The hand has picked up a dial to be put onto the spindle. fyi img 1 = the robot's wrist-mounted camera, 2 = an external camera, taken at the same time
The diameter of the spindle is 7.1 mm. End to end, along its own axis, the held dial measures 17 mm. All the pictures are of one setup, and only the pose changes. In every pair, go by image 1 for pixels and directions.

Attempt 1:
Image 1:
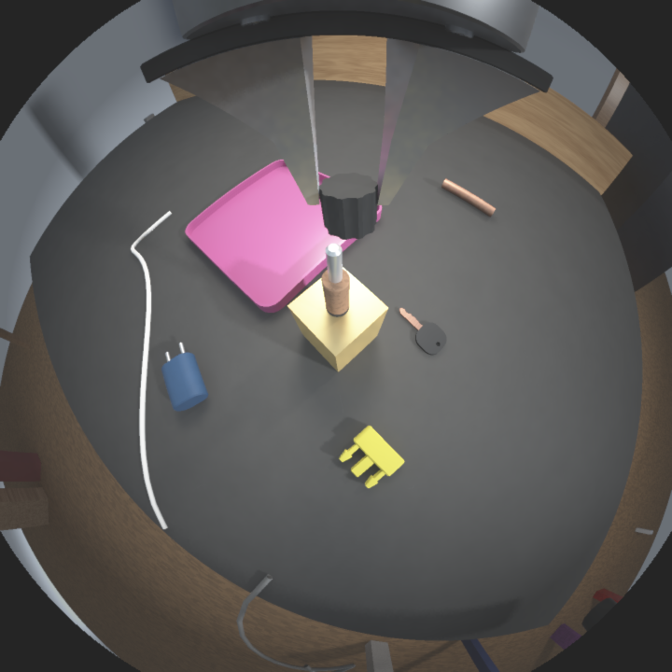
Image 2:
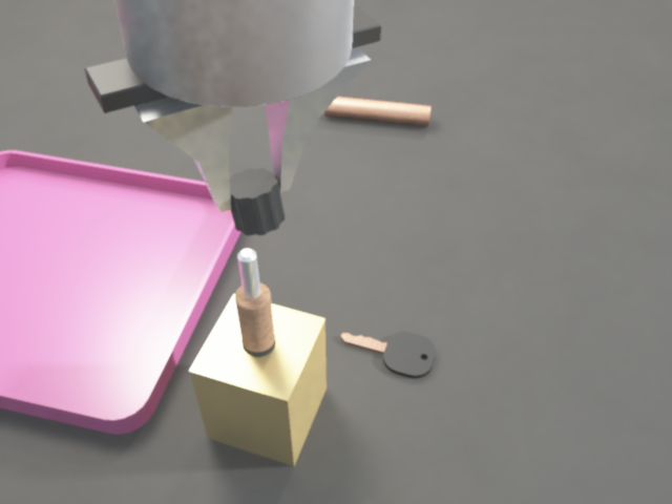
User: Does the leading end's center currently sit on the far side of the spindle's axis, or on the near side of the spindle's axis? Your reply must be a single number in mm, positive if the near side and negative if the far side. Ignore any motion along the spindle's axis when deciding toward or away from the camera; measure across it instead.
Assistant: -0.4
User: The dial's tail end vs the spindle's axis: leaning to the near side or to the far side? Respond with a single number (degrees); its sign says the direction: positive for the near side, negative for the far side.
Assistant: -9
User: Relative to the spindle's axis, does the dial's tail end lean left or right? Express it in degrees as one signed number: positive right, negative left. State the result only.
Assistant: -3

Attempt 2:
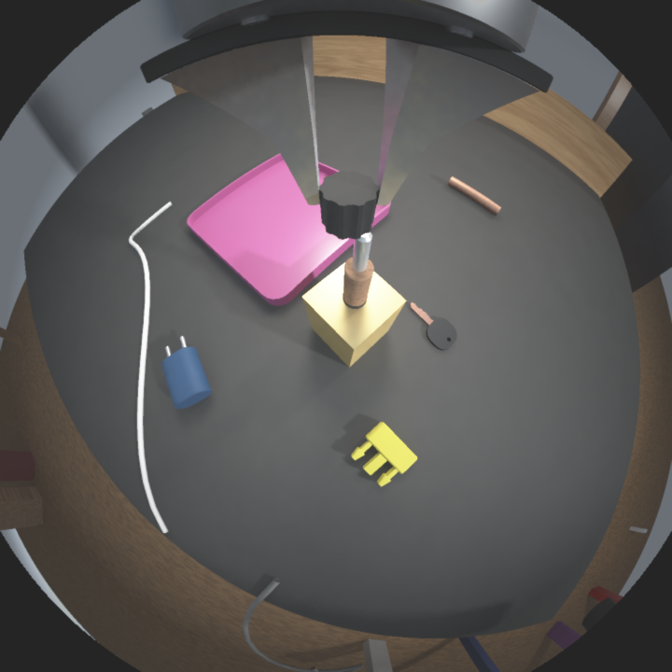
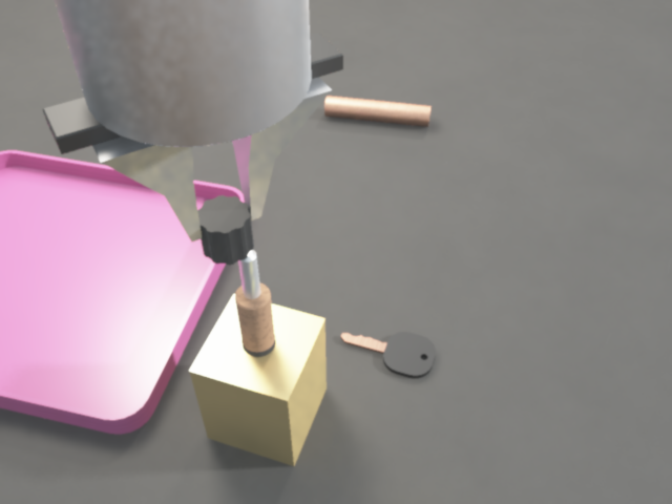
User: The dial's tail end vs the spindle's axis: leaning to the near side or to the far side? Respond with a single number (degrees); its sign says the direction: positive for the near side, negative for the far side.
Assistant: 1
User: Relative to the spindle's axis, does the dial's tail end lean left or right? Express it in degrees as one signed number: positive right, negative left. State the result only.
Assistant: 0

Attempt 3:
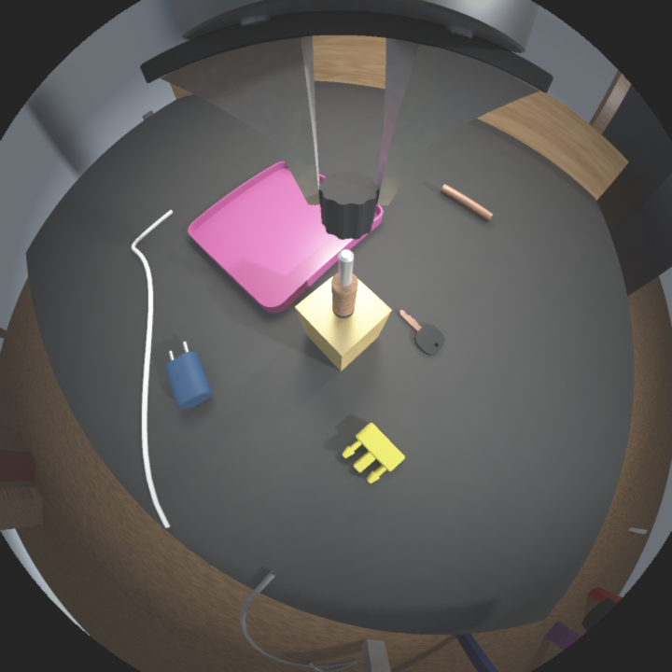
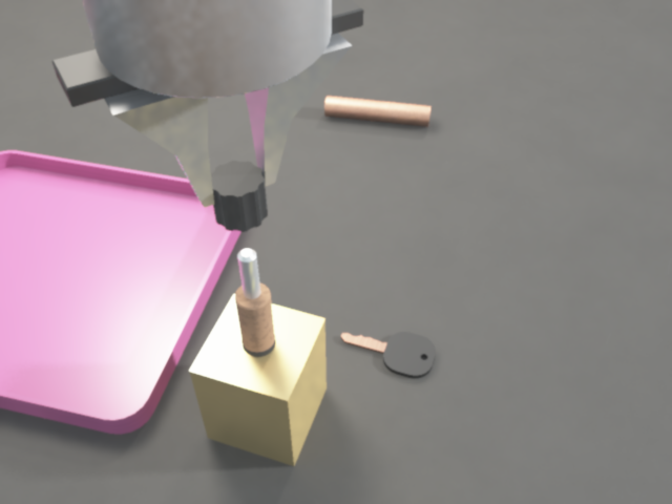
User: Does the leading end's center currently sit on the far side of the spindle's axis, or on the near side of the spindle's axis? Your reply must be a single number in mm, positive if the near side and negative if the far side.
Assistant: 0.0
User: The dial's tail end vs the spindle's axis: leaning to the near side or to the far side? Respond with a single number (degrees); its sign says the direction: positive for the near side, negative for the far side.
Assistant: 0
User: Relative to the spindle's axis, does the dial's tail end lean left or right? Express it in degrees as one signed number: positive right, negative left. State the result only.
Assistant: 0

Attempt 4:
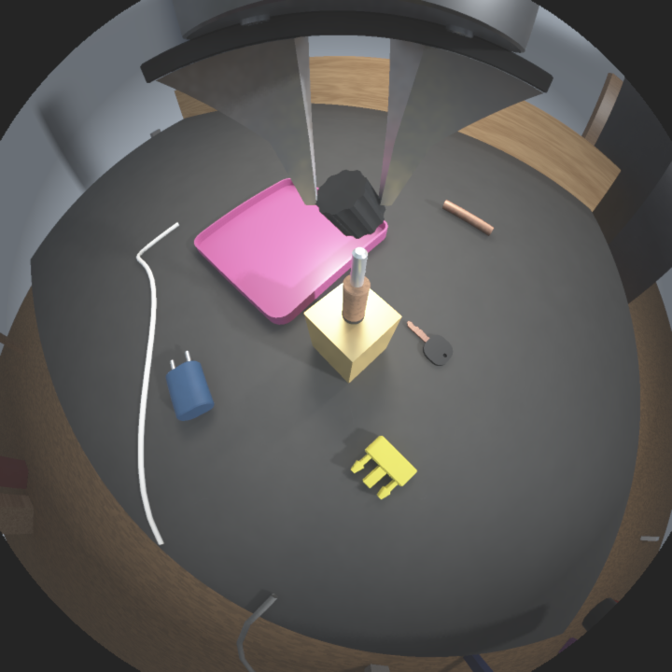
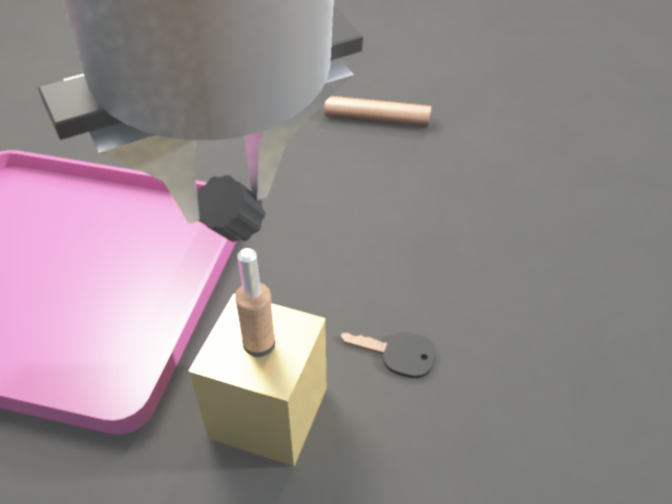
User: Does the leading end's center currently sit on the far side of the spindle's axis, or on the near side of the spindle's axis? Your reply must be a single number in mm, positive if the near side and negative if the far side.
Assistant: 2.1
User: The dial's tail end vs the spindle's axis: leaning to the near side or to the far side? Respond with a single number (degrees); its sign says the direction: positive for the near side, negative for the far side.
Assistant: 19
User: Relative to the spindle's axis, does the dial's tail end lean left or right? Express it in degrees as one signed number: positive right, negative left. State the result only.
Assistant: -27

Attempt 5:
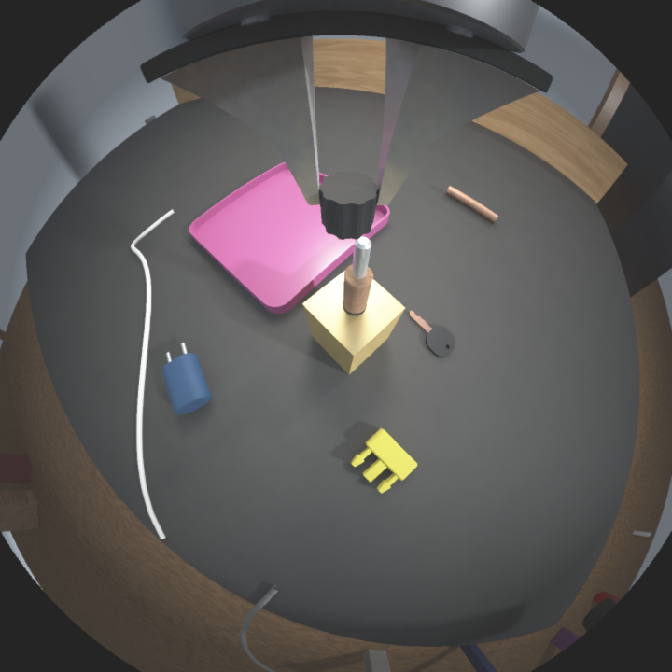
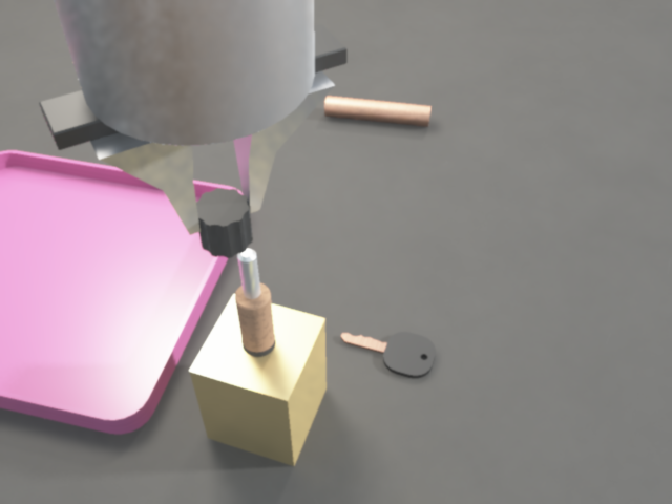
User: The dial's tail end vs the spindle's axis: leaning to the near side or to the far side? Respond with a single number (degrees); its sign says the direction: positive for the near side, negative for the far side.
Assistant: 2
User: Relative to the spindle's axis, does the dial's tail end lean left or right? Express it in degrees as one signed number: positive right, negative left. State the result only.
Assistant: 0

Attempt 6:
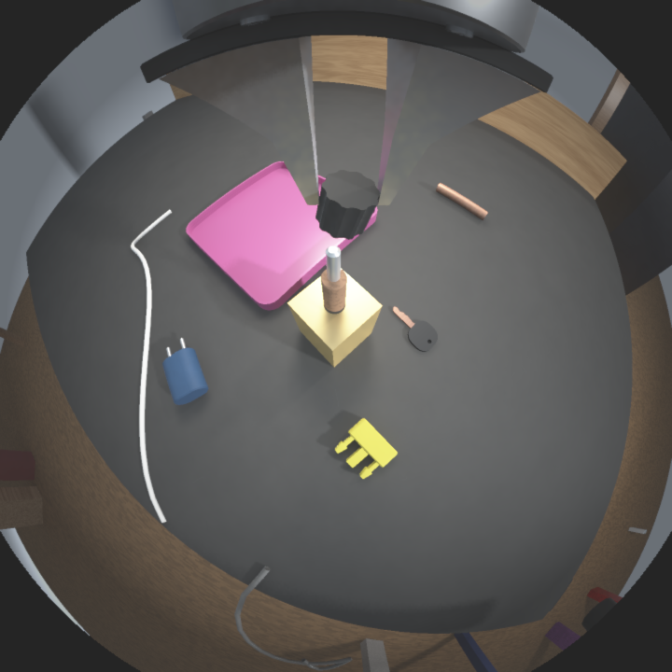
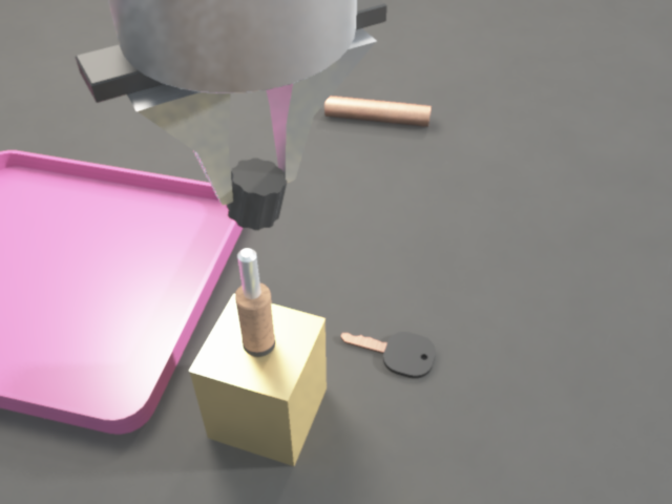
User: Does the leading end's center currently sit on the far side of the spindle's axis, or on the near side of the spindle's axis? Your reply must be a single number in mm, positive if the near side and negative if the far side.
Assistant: 2.9
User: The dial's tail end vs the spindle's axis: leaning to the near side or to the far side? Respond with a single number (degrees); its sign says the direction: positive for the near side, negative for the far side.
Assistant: 6
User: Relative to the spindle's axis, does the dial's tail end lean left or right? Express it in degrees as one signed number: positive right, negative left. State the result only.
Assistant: 11
